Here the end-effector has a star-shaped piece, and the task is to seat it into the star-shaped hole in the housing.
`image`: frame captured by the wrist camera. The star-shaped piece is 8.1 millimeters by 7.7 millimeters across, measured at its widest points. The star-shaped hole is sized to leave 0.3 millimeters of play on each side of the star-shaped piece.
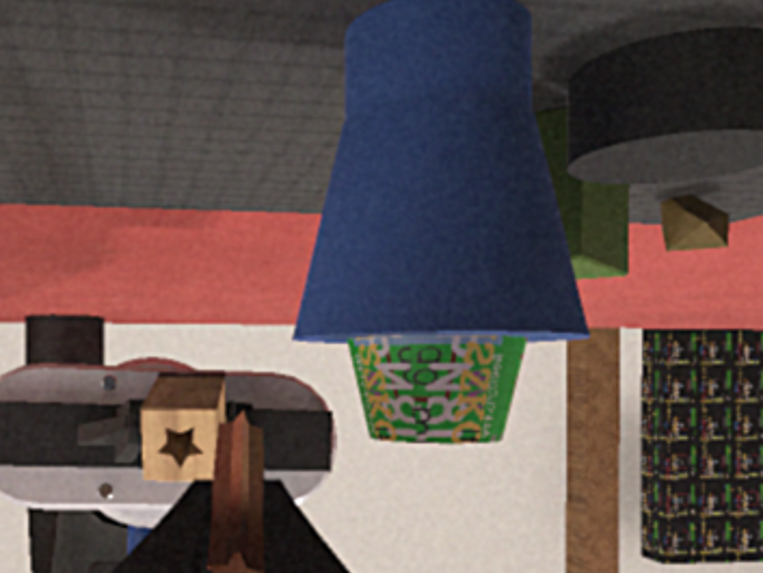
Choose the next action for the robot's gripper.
Tilt the star-shaped piece's rear end 2 degrees left, pivoting on its tip. Roll it 27 degrees clockwise, as seen from its rear end. Move the star-shaped piece 10.2 mm left and 8.3 mm away from the camera. Then push it straight in.

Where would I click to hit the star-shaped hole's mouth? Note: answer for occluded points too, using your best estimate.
[179, 445]

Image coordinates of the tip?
[239, 432]

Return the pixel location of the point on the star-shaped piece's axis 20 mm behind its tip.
[237, 478]

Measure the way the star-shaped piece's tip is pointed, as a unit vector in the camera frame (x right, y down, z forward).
[0.00, -0.31, 0.95]

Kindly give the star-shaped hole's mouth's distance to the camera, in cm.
15.9 cm

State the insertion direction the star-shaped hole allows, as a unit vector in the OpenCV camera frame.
[0.04, -0.30, 0.95]

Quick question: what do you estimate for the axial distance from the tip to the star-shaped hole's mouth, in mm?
7.1

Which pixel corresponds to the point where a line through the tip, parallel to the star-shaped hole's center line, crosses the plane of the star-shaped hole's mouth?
[241, 419]
